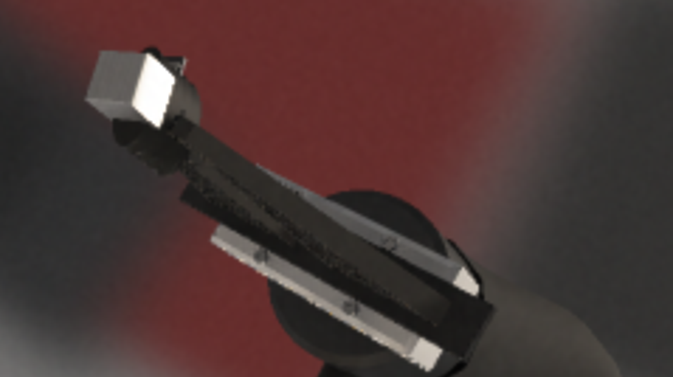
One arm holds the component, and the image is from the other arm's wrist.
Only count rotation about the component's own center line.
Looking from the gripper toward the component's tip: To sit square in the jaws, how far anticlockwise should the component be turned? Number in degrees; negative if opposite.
+17
